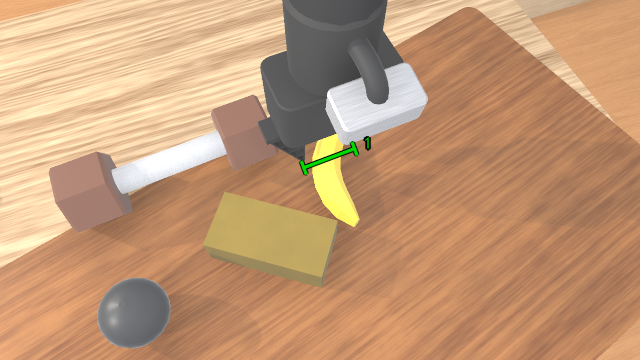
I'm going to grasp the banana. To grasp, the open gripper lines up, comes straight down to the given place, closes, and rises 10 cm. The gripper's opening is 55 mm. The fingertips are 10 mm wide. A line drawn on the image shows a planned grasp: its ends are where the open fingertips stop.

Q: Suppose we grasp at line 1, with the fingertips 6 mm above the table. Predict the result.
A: It's held firmly, and lifts cleanly.
